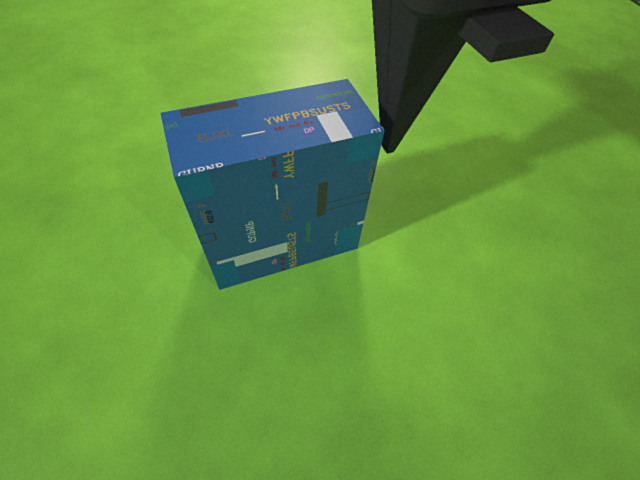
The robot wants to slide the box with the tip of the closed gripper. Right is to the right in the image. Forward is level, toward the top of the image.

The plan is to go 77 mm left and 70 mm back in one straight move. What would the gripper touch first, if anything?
The box
